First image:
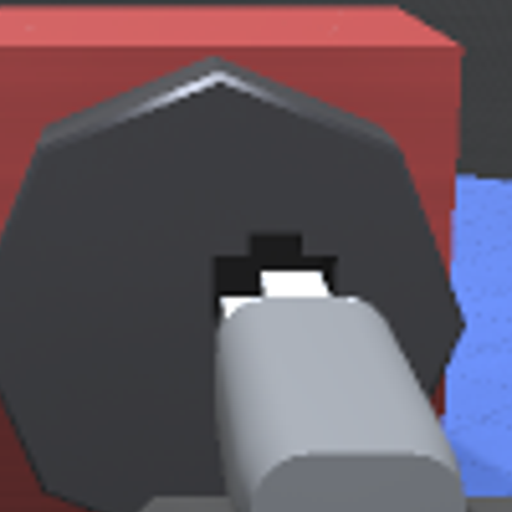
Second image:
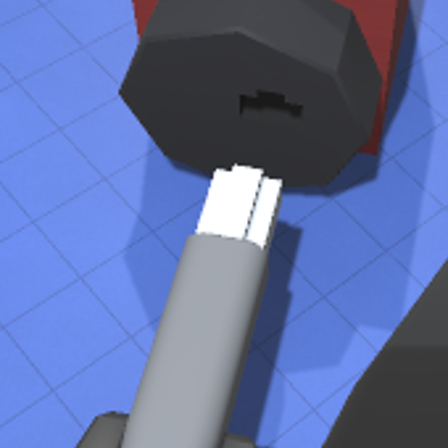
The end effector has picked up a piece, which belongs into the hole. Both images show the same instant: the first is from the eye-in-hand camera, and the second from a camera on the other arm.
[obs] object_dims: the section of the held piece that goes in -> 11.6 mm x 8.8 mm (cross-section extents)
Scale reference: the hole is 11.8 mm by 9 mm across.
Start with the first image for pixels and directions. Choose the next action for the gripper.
It's lined up and straight, so slide it straight in.
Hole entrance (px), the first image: (274, 290)
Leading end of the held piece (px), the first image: (288, 333)
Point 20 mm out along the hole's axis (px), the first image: (290, 341)
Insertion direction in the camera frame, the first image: [0.00, -0.30, 0.95]
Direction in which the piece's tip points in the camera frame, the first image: [0.00, -0.30, 0.95]
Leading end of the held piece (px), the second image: (249, 184)
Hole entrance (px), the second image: (270, 111)
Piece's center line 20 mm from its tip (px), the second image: (221, 281)
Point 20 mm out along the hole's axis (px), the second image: (245, 198)
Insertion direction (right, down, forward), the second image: [0.16, -0.81, 0.56]
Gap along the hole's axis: 17.0 mm
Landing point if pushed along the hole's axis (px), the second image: (271, 111)
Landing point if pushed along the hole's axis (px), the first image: (274, 290)
